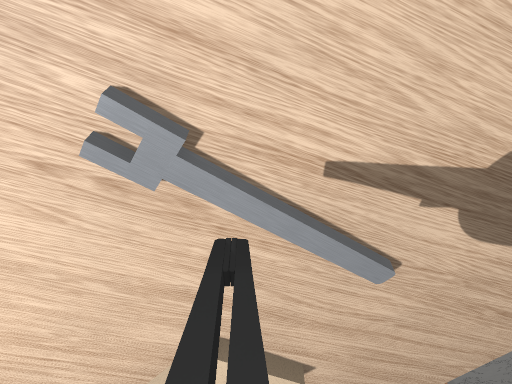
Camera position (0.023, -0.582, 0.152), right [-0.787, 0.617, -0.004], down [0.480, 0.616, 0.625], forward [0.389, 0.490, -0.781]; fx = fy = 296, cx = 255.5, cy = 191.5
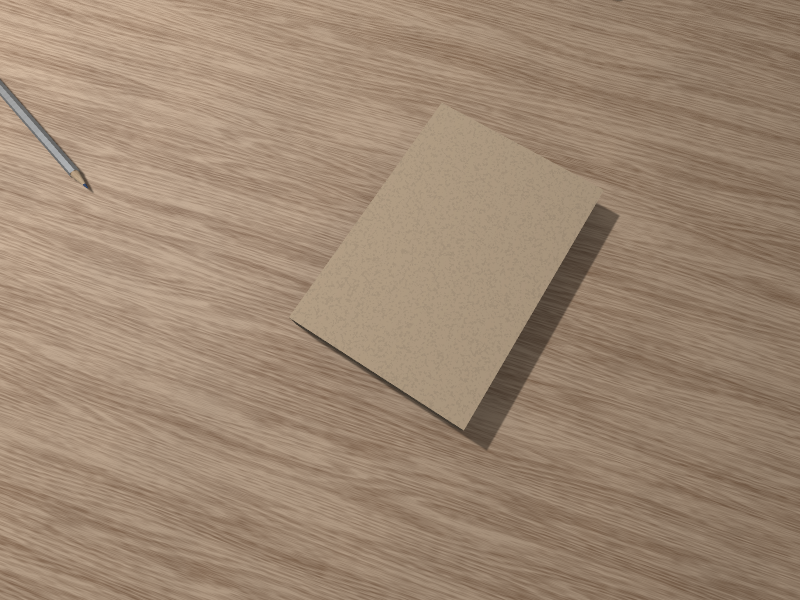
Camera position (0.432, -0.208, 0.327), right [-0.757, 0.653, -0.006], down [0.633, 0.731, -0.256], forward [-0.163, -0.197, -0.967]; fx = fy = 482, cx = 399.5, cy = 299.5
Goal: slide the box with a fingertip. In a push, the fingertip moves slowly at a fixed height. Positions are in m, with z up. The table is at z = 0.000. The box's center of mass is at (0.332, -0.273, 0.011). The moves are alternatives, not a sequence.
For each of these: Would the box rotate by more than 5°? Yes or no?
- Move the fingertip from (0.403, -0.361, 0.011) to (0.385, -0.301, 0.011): Yes
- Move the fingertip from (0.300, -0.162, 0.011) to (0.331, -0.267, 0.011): No
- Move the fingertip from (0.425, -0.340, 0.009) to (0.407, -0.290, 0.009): Yes
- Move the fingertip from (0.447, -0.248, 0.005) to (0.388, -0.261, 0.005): No
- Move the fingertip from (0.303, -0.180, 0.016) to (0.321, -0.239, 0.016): No
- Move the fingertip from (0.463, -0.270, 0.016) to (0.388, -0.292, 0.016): Yes
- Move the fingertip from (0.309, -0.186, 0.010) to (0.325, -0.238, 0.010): No
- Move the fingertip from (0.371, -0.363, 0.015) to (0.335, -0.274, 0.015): No
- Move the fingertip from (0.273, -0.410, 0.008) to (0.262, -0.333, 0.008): Yes
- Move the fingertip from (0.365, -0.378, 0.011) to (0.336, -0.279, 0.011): No
